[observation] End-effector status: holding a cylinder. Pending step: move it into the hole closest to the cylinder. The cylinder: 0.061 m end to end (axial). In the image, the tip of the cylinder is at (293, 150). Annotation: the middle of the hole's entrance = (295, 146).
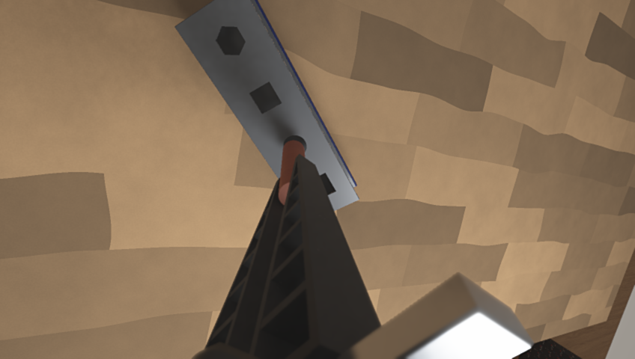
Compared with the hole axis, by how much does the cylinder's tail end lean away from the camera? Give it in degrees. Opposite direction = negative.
-1

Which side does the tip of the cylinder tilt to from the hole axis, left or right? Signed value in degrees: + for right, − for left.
-2
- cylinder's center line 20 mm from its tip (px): (293, 162)
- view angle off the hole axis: 21°
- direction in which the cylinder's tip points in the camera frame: [-0.07, -0.45, 0.89]
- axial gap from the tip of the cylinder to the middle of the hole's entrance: 0.009 m
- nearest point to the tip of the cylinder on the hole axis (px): (294, 151)
